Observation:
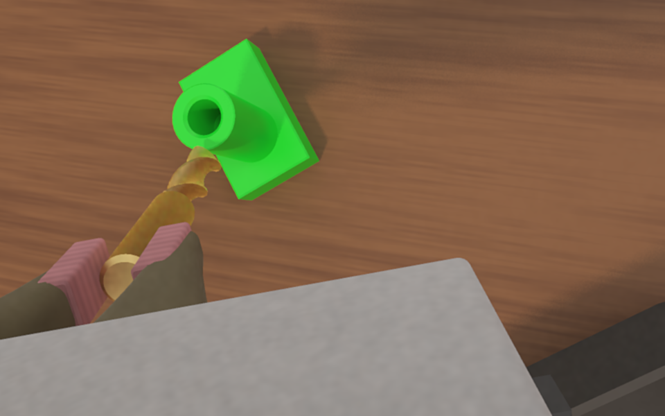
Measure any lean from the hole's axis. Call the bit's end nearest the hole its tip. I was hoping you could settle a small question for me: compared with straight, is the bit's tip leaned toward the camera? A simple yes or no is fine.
No

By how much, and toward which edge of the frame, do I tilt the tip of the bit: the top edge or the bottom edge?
15° toward the bottom edge

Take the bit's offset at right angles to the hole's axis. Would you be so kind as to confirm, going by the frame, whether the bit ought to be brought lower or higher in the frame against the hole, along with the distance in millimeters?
Higher, 12 mm

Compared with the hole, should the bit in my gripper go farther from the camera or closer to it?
It should go farther from the camera.

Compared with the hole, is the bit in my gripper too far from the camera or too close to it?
It's too close to the camera.
